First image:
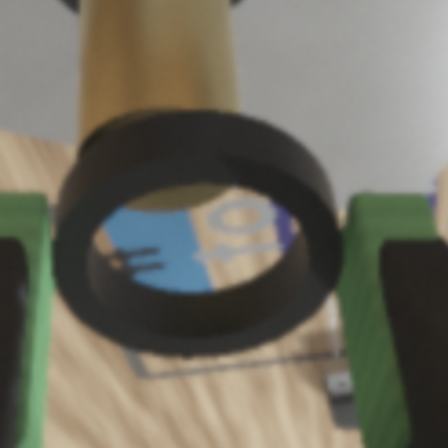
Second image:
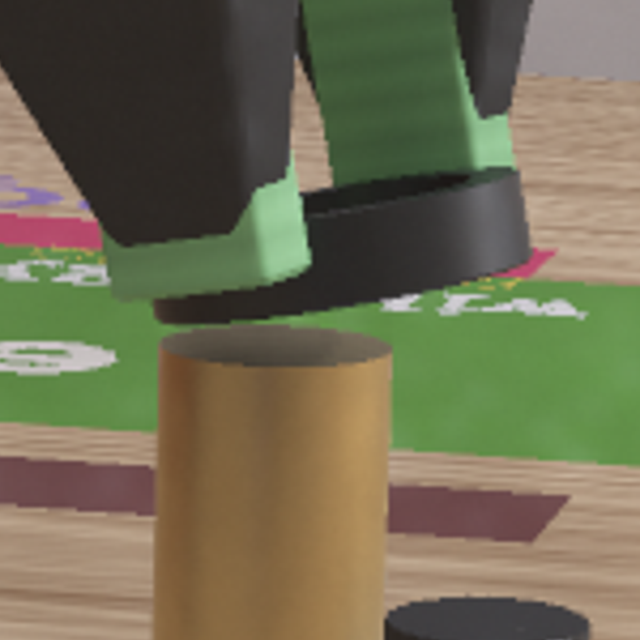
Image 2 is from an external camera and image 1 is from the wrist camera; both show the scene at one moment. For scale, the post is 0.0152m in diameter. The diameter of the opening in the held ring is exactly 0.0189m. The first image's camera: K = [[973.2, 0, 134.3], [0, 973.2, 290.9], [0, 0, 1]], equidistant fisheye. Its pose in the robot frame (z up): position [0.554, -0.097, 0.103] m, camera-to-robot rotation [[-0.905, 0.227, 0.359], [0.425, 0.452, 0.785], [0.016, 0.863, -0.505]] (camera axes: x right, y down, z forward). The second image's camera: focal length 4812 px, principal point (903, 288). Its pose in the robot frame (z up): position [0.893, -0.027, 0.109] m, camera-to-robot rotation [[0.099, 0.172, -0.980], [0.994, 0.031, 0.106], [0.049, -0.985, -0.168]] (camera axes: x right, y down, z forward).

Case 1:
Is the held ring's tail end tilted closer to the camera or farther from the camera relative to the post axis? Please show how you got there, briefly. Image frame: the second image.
If it were straight, the held ring would be seen about 80° from end-on
It's seen about 85° from end-on
Its tail end leans 85 - 80 = 5° farther from the camera, so its leading end points closer to the camera
Answer: Farther
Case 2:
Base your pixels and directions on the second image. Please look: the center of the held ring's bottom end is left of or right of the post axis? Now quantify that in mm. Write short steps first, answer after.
Leading end at (345, 289), post at (276, 345)
Gap along the axis ≈ 3.7 mm
Pushed straight on, it lands at (343, 344)
Its miss has a component of 67.5 px right
Scale that way ≈ 15.29 px/mm
Offset = 67.5 / 15.29 = 4.4 mm
Answer: Right, 4.4 mm
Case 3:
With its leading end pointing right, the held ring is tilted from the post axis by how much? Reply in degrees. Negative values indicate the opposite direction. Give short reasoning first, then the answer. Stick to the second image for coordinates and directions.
Leading end at (345, 289)
10 mm back along its center line: (319, 140)
If it were straight, that would be at (349, 139)
The difference has a component of 29.7 px left
At about 15.34 px/mm, that's 29.7 / 15.34 = 1.9 mm
Its tail end leans asin(1.9 / 10) = 11° that way, so its leading end points right
Answer: +11
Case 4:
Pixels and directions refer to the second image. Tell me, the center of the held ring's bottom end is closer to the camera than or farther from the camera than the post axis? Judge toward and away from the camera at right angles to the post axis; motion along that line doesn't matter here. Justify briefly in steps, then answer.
The second image: leading end at (345, 289), post at (276, 345)
The first image: leading end at (195, 219), post at (161, 163)
Let g be the gap along the axis, d the offset away from the second image's camera, and s the offset to the right in the second image
s ≈ 4.4 mm
In the second image it looks 3.8 mm out along the axis: 0.98 g + 0.18 d = 3.8
In the first image it looks 2.8 mm across the axis (right is positive): 0.92 d + 0.4 s = 2.8
Solving: g = 3.7 mm, d = 1.1 mm
Answer: Farther
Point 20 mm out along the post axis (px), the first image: (169, 368)
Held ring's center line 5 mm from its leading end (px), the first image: (197, 259)
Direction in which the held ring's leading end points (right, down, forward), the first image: [0.00, -0.74, 0.67]
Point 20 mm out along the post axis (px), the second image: (284, 43)
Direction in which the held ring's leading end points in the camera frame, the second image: [0.15, 0.98, 0.11]
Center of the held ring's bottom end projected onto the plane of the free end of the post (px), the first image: (193, 186)
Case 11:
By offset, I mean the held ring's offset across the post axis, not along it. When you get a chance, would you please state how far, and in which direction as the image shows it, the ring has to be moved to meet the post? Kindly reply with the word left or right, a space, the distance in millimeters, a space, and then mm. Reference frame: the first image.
left 2.8 mm
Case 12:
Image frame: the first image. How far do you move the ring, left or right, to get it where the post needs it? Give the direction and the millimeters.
2.8 mm left
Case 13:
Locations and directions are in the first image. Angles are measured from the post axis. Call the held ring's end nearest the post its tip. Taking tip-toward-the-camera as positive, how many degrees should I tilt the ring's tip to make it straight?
12 degrees
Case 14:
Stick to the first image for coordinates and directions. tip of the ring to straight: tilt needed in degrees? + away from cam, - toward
-12°
